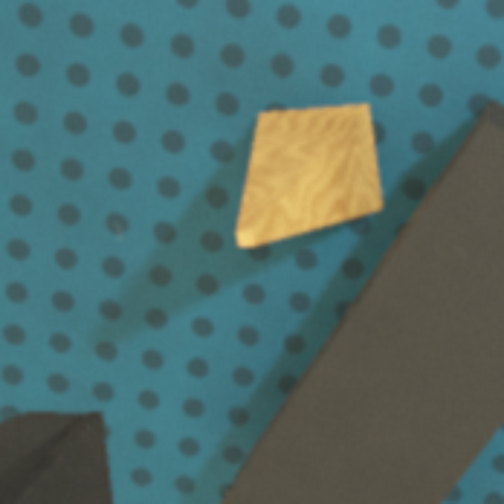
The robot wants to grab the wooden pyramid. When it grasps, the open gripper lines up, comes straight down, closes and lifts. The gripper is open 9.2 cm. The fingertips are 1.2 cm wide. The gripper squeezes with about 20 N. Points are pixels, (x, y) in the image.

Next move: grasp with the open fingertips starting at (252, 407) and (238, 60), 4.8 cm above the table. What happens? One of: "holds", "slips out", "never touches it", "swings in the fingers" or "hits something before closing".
holds
